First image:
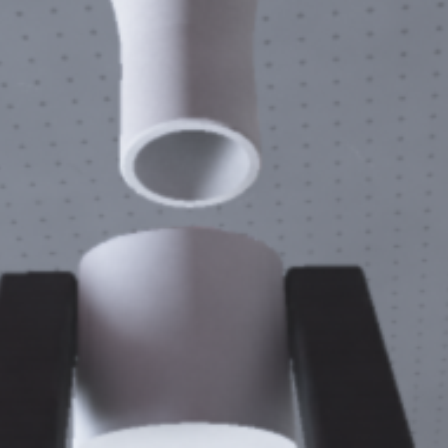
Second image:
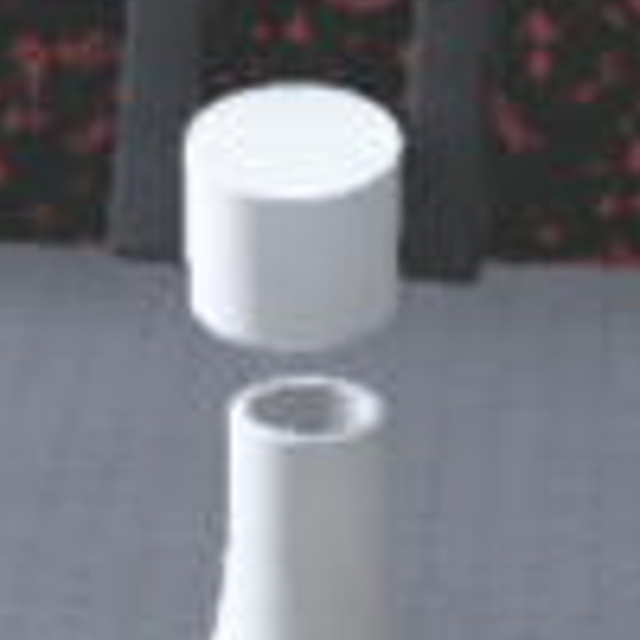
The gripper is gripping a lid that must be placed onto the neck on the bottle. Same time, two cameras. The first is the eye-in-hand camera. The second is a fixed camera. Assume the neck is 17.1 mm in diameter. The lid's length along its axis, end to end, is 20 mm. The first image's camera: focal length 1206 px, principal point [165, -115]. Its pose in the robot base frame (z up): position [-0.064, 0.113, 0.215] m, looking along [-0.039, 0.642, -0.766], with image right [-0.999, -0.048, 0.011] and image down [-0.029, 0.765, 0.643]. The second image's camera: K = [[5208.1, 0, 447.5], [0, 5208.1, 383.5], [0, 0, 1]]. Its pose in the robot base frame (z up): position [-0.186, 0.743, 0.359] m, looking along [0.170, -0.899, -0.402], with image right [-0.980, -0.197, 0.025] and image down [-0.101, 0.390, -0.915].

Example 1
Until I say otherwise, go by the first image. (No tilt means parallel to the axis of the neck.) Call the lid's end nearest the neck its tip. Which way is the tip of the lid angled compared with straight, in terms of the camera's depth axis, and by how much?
Toward the camera, 11°
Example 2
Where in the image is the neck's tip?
[191, 166]
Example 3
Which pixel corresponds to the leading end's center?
[180, 267]
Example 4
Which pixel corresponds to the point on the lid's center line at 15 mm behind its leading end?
[184, 407]
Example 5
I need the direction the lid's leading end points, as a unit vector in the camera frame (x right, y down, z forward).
[-0.02, -0.78, 0.63]
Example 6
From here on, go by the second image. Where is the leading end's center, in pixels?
[296, 294]
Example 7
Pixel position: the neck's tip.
[308, 408]
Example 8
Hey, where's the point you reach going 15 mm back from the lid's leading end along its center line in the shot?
[293, 177]
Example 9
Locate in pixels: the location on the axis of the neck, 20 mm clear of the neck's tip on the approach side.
[311, 239]
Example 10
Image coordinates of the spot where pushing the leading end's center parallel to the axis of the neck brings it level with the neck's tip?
[294, 407]
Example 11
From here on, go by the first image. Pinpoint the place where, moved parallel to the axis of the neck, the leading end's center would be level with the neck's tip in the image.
[178, 167]
